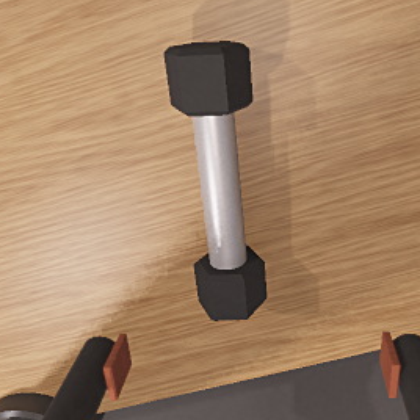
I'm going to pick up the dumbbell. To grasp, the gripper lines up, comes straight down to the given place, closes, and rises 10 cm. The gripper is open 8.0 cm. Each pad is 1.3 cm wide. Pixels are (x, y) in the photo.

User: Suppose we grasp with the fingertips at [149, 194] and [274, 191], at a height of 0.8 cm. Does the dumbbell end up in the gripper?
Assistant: Yes
